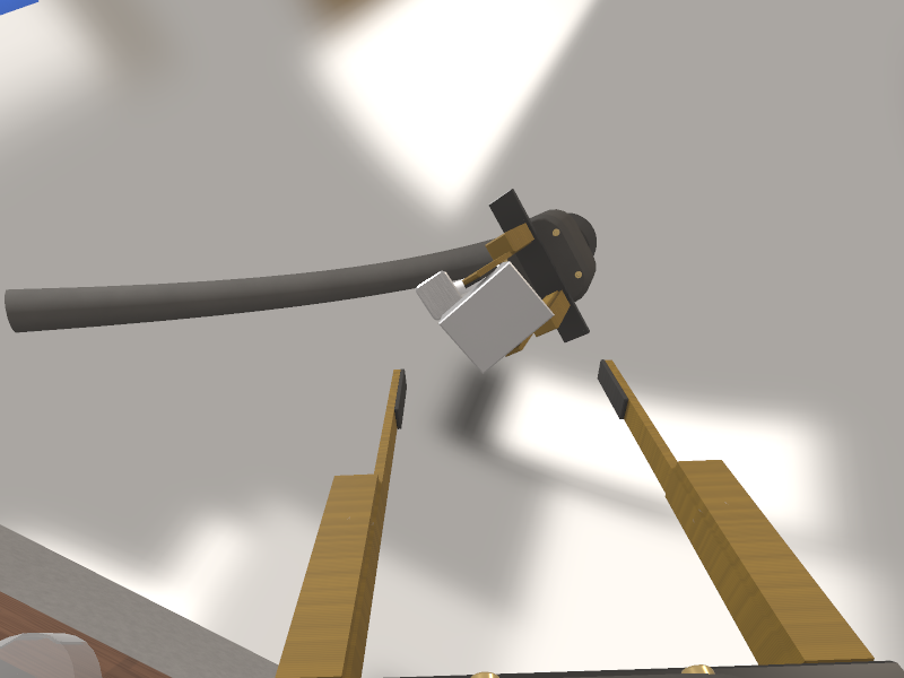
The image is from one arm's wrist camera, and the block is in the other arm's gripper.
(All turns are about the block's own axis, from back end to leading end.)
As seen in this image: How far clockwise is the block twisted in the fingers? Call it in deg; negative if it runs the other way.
-10.8
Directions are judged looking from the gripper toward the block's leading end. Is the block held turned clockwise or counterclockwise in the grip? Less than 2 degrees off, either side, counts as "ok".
clockwise
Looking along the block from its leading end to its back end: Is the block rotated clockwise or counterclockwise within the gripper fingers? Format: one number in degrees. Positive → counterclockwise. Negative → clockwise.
10.8
